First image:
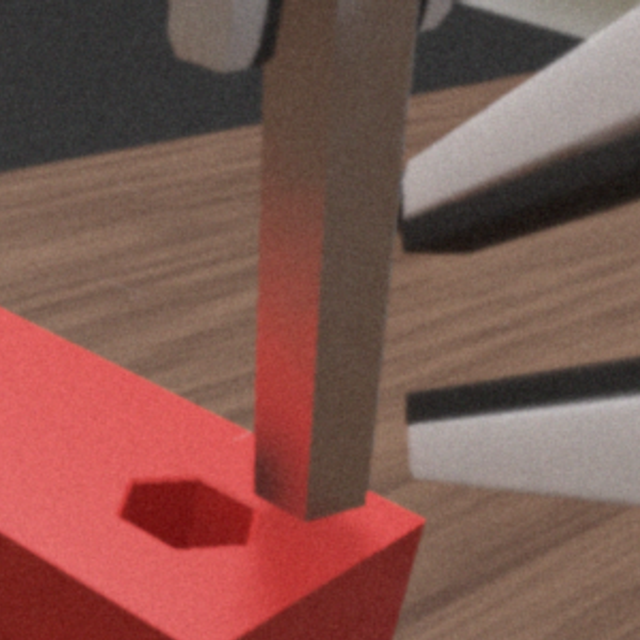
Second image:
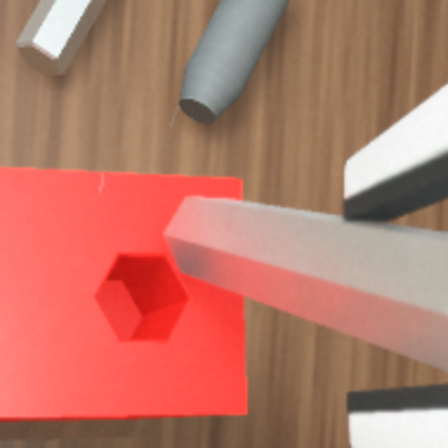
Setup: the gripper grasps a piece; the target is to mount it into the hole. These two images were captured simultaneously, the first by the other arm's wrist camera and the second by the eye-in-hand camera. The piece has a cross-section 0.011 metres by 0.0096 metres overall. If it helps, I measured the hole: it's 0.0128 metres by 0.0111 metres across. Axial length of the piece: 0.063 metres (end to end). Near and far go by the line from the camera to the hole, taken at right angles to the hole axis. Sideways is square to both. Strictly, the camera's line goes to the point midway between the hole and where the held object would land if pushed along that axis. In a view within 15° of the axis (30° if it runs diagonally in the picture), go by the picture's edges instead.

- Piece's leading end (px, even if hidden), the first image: [312, 483]
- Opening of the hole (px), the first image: [188, 510]
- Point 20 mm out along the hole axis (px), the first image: [227, 297]
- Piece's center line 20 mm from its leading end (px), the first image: [324, 294]
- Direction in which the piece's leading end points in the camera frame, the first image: [0.08, 0.71, 0.70]
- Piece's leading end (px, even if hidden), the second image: [201, 235]
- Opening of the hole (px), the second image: [144, 297]
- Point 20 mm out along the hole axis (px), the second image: [197, 273]
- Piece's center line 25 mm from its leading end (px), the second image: [287, 257]
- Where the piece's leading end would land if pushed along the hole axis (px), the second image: [192, 239]
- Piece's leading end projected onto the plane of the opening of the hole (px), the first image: [304, 516]
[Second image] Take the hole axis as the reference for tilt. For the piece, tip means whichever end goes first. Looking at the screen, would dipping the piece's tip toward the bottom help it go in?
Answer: Yes
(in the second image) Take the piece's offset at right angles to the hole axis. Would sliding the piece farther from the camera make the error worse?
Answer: Yes
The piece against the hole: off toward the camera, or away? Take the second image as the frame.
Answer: away
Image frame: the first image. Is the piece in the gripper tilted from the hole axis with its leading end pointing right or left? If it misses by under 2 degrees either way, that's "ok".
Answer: Right
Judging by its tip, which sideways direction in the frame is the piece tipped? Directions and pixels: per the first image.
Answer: Right
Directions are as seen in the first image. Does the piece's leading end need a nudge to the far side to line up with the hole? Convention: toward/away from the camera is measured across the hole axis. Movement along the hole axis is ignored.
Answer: No
